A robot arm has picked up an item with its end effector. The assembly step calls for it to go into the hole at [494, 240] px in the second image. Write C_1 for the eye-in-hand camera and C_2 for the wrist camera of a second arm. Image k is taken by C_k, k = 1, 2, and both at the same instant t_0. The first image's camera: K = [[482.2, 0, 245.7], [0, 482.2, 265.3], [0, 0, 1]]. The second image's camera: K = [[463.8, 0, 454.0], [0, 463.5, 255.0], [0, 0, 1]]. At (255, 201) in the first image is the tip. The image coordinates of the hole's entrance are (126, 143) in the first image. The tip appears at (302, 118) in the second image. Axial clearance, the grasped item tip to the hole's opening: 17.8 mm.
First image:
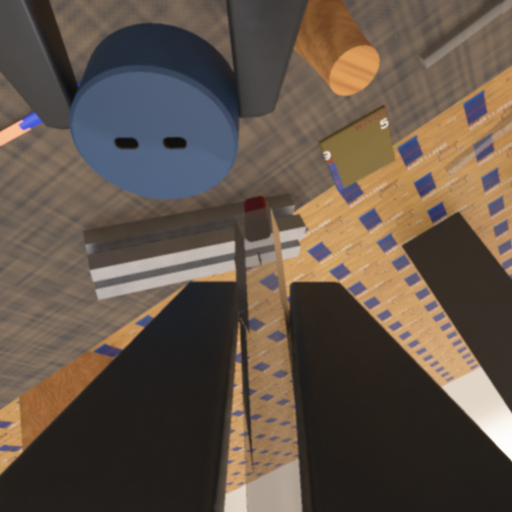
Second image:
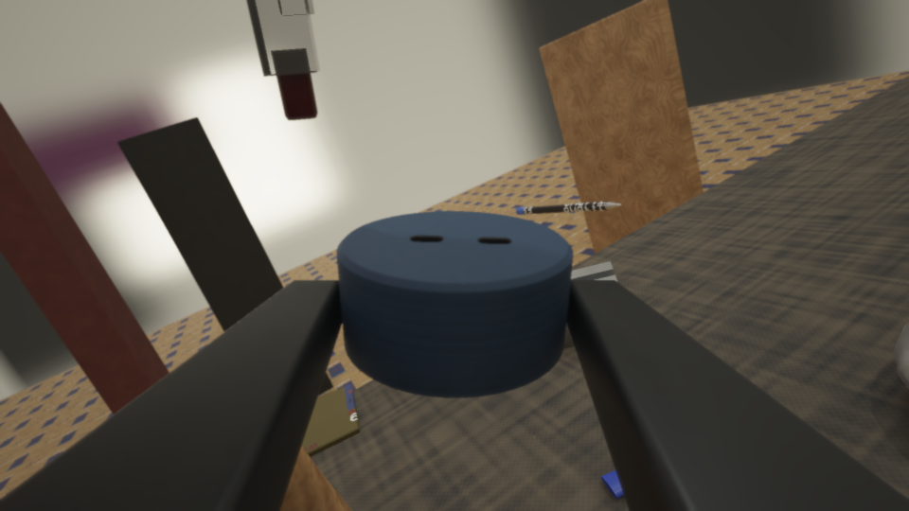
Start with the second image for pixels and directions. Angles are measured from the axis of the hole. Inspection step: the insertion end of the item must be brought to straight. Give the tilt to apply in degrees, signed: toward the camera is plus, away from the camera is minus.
4°
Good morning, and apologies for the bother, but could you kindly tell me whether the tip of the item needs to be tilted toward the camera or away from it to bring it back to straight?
Toward
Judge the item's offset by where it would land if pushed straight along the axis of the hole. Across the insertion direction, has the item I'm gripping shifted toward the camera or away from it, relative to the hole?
It has shifted away from the camera.
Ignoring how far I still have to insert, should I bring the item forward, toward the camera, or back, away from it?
I should bring it forward.
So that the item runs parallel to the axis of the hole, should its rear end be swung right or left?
Right
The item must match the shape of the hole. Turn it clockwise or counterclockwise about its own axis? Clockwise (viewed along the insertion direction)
Clockwise
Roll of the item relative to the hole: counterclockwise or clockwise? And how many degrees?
Counterclockwise, 15 deg
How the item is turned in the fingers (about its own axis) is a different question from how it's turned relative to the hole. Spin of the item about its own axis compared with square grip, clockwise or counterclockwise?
Counterclockwise
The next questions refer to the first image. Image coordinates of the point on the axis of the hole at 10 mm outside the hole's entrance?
(118, 176)
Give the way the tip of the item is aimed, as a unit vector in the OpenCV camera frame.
[-0.04, -0.76, 0.65]
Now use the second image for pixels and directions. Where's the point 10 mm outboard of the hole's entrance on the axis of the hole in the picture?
(497, 175)
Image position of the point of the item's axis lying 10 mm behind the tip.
(287, 41)
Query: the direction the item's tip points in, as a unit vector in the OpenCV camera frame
[0.07, 0.91, 0.42]
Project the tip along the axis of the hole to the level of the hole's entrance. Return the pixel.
(314, 237)
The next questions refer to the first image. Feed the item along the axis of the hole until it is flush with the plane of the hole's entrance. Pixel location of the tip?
(256, 139)
